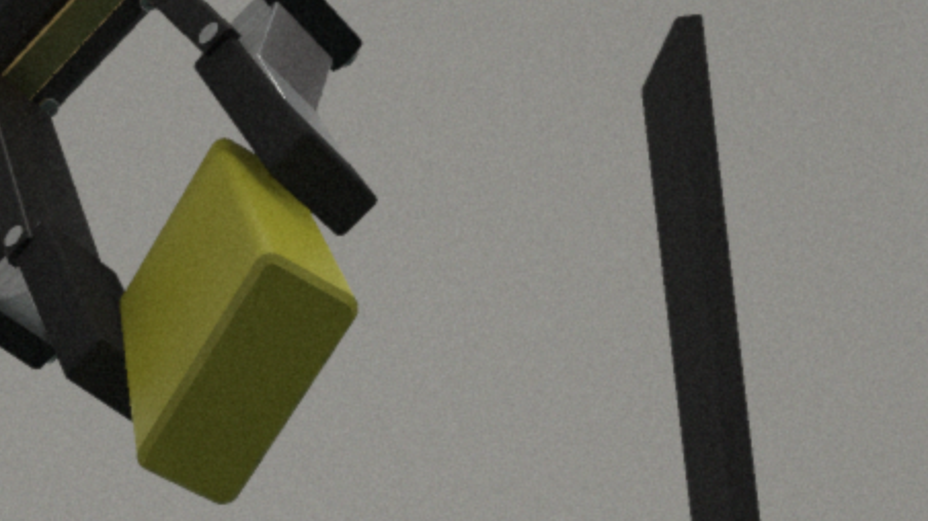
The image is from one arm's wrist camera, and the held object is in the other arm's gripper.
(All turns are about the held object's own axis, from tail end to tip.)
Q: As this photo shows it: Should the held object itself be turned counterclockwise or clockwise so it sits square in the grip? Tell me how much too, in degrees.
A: clockwise, 14 degrees
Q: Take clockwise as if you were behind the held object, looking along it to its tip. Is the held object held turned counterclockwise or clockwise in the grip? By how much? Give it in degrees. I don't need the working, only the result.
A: clockwise, 14 degrees
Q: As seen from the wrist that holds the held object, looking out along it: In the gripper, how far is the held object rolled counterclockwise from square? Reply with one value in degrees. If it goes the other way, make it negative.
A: -14
